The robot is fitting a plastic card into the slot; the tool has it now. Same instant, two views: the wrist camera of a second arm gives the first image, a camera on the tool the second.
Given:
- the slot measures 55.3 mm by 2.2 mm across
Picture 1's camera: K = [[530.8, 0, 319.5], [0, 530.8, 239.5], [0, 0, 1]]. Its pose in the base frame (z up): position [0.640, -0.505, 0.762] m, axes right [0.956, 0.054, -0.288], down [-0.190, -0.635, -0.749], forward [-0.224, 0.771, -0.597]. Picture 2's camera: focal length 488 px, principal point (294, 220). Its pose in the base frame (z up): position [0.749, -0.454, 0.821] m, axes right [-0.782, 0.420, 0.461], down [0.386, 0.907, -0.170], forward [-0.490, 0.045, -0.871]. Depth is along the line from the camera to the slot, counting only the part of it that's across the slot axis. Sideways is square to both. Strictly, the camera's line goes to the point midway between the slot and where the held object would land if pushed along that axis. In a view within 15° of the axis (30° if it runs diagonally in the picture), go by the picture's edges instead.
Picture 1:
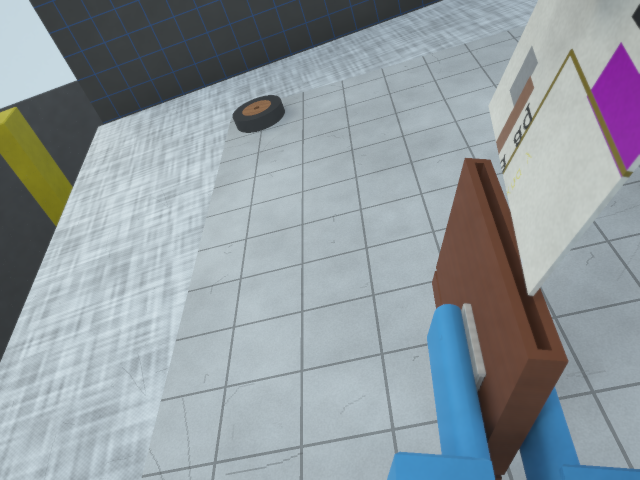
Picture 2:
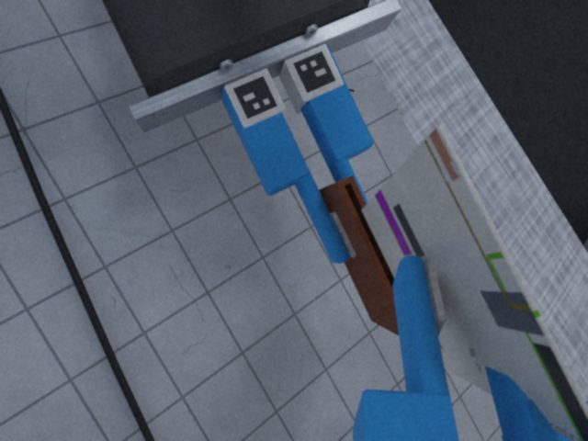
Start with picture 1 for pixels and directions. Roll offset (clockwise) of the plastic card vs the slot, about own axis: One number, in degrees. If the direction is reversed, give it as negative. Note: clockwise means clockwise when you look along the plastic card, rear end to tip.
1
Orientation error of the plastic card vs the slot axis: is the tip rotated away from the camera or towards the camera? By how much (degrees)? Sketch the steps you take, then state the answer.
If it were straight, the plastic card would be seen about 60° from end-on
It's seen about 54° from end-on
Its rear end leans 60 - 54 = 6° towards the camera, so its tip points away from the camera
=> away, 6 degrees
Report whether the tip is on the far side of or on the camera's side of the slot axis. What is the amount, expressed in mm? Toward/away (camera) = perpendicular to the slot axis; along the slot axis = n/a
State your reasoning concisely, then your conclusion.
Picture 1: tip at (506, 185), slot at (505, 237)
Picture 2: tip at (399, 284), slot at (382, 259)
Let g be the gap along the axis, d the offset away from picture 1's camera, and s the offset to the right in picture 1
s ≈ -2.9 mm
In picture 1 it looks 9.8 mm out along the axis: 0.82 g + 0.58 d + 0.01 s = 9.8
In picture 2 it looks 7.3 mm across the axis (down is positive): 0.98 d + 0.19 s = 7.3
Solving: g = 6.3 mm, d = 8.0 mm
=> far side, 8.0 mm
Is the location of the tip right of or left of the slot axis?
left
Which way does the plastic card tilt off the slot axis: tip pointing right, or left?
left
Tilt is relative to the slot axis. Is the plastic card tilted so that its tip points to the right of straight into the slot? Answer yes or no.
no
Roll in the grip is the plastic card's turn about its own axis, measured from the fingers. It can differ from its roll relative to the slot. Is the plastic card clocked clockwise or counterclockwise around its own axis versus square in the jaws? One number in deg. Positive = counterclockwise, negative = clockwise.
28
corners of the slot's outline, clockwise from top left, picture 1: (474, 162), (484, 163), (552, 349), (537, 348)
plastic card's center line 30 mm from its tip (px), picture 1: (586, 48)
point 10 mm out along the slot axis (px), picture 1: (520, 194)
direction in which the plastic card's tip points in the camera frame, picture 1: [-0.15, 0.64, 0.75]
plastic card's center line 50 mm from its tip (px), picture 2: (447, 285)
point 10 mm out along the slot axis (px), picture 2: (393, 260)
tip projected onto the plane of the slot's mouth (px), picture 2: (391, 282)
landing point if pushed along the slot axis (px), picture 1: (498, 211)
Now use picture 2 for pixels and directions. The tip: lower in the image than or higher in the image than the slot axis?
lower
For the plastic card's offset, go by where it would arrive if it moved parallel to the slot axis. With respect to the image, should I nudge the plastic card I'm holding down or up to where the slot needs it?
up
